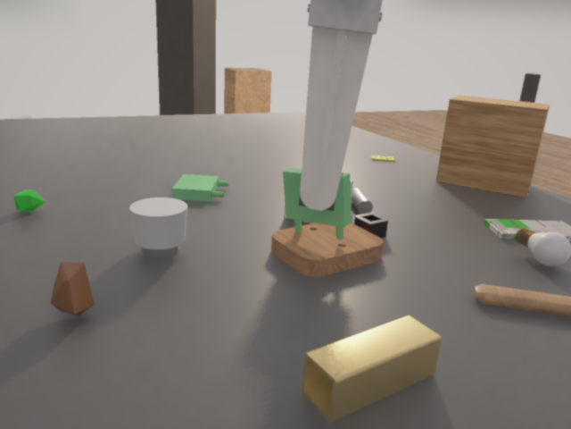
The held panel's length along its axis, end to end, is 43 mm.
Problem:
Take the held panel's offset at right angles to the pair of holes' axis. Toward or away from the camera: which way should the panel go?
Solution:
Away from the camera

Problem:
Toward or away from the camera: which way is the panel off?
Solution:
Toward the camera

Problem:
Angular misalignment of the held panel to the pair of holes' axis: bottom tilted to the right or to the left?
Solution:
Right

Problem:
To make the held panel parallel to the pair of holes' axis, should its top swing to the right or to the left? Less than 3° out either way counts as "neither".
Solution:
Right

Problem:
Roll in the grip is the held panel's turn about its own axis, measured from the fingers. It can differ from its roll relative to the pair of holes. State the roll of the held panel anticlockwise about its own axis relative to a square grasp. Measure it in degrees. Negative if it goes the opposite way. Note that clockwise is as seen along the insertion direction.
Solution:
-25

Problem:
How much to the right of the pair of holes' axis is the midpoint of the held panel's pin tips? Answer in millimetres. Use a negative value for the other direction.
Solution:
-6

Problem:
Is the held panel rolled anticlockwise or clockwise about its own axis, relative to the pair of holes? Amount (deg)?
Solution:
24° anticlockwise

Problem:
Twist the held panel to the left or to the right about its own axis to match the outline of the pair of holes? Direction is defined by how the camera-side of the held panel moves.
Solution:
Left

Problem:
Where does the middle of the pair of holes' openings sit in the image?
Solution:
(327, 236)

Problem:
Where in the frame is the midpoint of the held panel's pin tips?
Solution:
(318, 235)

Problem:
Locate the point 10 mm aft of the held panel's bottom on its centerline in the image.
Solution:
(318, 221)

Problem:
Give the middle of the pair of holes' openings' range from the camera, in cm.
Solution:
33.2 cm

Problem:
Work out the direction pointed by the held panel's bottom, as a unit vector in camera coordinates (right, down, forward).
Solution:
[0.07, 0.94, 0.34]

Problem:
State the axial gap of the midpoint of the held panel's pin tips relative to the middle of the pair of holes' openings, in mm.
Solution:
2

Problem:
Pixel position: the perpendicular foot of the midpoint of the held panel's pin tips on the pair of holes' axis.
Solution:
(327, 234)

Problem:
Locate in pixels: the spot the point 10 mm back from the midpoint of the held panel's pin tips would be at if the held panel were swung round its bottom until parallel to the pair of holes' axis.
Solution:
(319, 221)

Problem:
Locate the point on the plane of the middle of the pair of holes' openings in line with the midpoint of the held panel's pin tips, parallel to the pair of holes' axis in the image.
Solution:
(318, 238)
